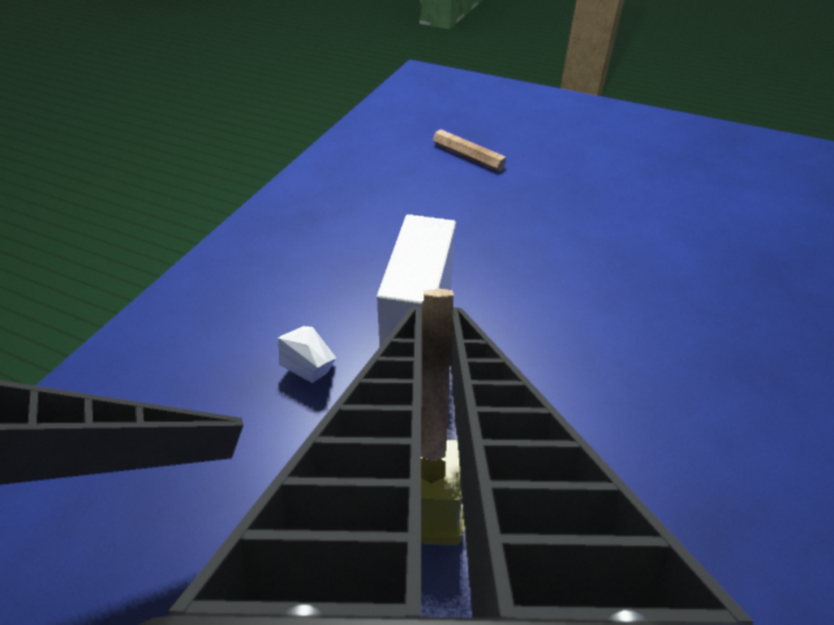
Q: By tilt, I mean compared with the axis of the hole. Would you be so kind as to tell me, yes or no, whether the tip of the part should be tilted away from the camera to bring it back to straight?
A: Yes
